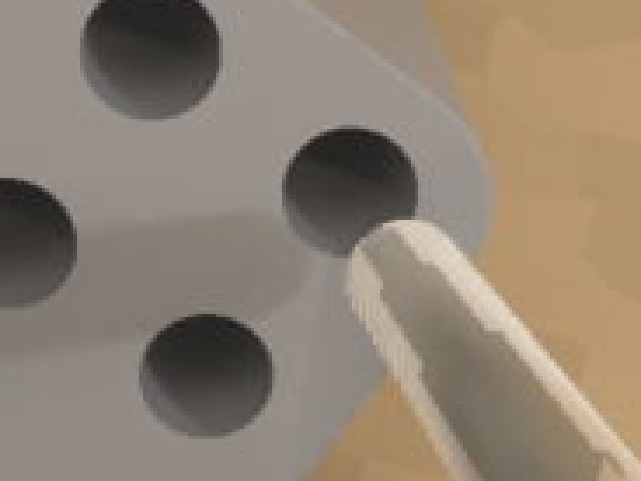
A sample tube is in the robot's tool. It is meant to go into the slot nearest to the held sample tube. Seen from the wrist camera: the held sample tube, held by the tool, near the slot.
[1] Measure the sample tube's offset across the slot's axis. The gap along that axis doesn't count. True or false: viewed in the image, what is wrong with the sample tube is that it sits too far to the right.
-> True
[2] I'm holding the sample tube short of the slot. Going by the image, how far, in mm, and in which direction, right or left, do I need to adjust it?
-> 2.7 mm, left
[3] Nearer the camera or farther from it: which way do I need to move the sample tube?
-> Nearer the camera.
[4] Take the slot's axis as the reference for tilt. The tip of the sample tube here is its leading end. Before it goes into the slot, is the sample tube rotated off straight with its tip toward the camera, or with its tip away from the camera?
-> It's rotated with its tip away from the camera.
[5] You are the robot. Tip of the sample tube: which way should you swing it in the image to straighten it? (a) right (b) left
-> a
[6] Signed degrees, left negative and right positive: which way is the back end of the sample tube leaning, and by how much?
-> +6°
